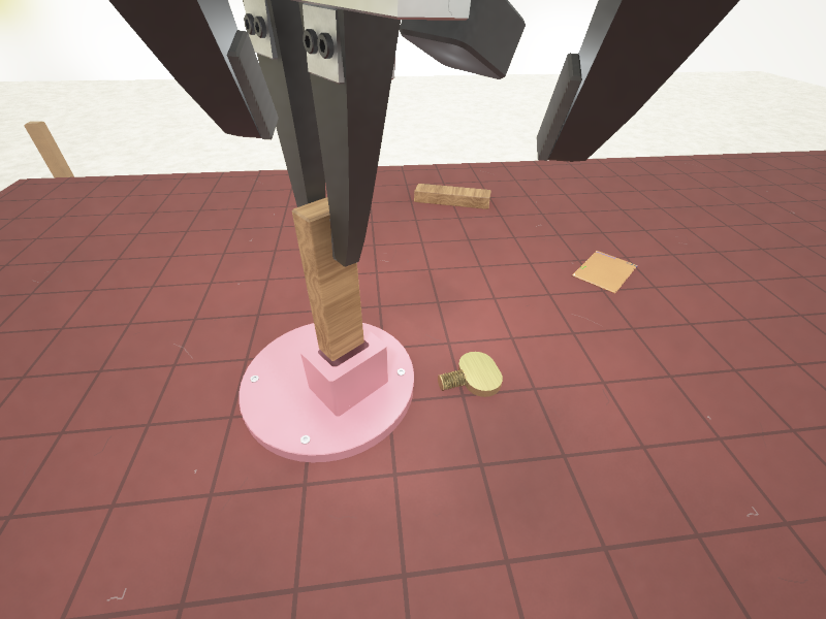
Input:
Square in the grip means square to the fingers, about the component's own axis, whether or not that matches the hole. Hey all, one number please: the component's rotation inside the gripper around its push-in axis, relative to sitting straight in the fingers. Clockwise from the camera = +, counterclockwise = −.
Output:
-4°

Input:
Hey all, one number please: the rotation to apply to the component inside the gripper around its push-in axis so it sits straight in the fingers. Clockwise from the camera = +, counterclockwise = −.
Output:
4°
